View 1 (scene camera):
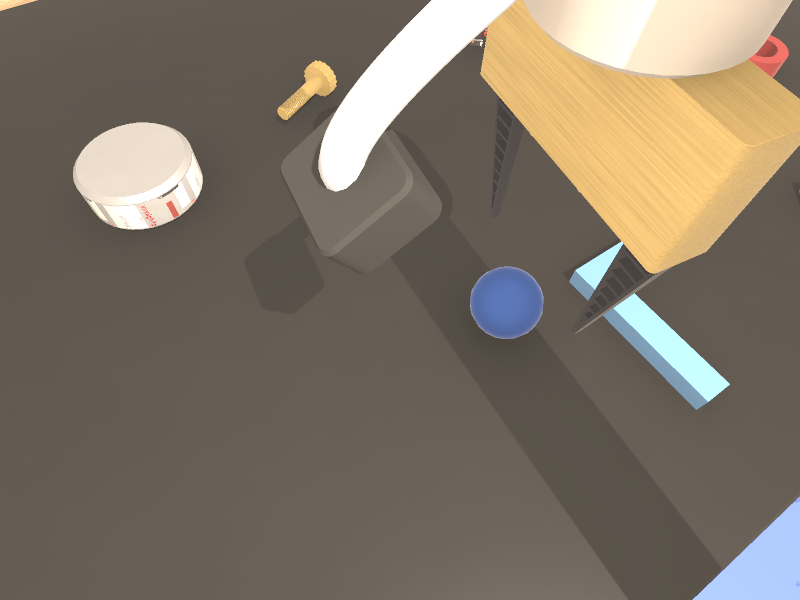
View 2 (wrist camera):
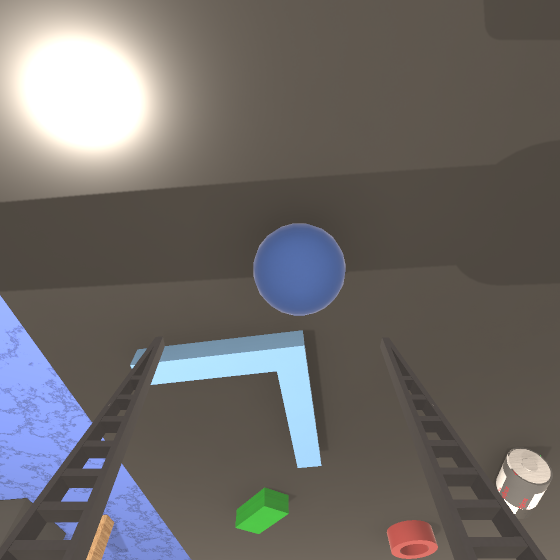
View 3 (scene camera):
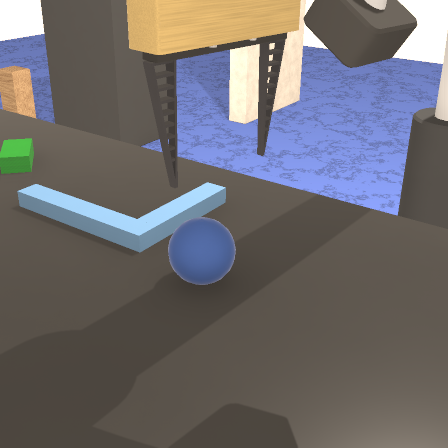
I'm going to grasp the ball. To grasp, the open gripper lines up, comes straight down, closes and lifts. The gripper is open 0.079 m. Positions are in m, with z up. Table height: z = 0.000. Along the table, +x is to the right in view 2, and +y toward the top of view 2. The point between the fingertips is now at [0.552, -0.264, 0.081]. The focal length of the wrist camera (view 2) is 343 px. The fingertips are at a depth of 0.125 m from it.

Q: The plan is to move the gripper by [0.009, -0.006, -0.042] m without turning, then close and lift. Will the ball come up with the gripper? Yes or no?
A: No

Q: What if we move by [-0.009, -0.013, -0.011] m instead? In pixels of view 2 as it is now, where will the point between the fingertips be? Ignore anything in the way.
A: [251, 347]

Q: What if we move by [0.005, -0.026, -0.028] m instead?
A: [283, 340]

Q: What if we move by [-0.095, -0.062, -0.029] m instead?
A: [96, 391]

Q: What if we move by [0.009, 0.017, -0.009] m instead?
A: [296, 289]
